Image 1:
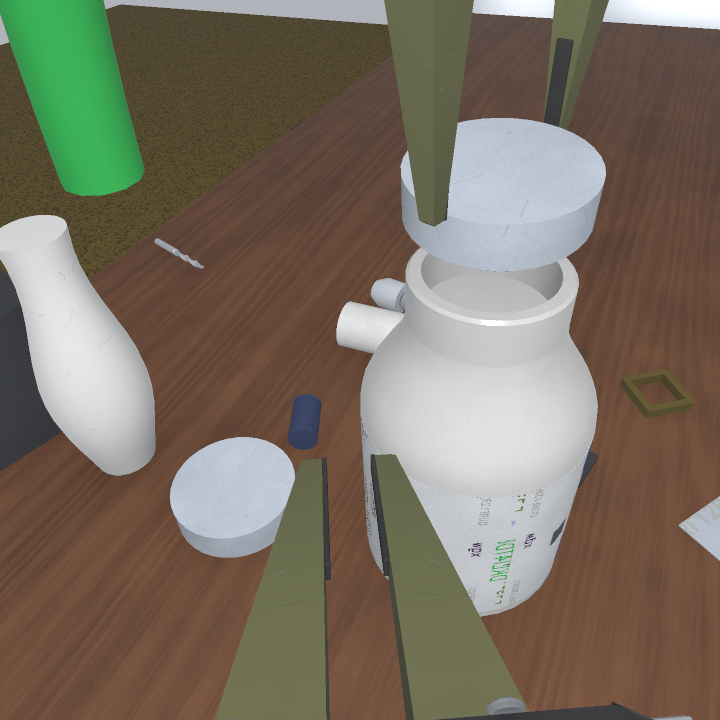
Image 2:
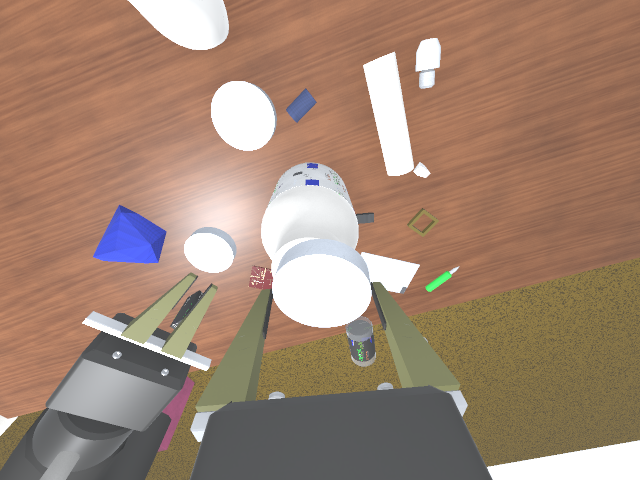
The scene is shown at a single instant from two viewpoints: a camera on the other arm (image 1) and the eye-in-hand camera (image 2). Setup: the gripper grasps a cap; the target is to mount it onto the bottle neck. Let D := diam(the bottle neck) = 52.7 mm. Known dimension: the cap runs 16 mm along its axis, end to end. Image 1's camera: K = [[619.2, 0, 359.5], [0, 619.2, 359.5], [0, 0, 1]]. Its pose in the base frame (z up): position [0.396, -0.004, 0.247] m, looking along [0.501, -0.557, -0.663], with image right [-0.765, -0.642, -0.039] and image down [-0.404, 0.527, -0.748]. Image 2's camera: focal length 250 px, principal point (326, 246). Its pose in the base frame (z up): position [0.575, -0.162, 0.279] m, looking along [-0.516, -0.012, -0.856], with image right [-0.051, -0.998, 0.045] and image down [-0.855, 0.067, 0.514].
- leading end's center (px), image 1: (495, 211)
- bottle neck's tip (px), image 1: (490, 270)
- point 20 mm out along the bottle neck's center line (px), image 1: (497, 211)
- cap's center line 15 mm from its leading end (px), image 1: (500, 167)
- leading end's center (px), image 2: (323, 277)
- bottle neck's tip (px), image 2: (309, 271)
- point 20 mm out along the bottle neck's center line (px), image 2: (309, 290)
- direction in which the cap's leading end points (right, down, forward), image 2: [0.05, -0.55, 0.83]
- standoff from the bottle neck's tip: 14.3 mm
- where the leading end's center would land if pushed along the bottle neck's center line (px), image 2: (322, 264)
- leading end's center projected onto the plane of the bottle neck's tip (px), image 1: (491, 252)
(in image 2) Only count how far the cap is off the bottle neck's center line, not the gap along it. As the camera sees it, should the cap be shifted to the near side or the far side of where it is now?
the far side
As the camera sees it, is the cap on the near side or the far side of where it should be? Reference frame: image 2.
the near side
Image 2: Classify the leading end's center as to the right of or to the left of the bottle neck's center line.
right
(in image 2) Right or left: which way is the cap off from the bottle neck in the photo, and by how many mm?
Right, 8.8 mm
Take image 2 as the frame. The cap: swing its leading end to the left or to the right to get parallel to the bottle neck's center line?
left
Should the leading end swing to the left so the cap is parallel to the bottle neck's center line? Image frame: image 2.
yes
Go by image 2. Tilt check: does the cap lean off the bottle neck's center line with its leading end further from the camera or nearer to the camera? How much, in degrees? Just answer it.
nearer, 3°
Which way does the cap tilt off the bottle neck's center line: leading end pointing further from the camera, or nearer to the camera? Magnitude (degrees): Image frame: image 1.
further, 6°
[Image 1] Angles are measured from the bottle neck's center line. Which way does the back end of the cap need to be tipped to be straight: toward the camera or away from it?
The back end needs to be tipped away from the camera.
